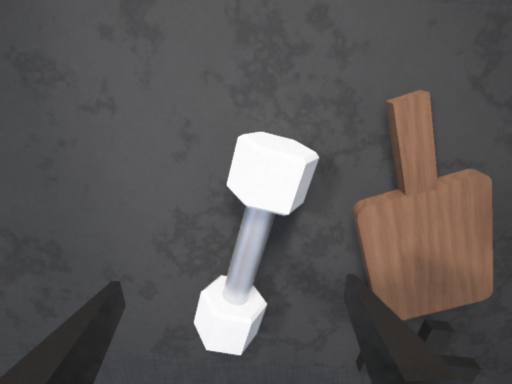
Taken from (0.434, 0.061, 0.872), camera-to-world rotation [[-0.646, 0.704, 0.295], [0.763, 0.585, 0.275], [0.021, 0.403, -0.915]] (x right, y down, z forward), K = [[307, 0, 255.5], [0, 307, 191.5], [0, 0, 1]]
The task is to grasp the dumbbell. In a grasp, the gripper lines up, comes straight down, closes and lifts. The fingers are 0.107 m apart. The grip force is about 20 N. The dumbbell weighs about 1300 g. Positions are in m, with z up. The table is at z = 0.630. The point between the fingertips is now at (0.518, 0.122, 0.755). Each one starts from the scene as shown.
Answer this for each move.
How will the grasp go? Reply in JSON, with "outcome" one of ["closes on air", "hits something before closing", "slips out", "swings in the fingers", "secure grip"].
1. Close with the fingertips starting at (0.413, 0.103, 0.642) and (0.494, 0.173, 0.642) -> {"outcome": "slips out"}
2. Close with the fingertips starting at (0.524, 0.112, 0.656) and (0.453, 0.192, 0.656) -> {"outcome": "slips out"}
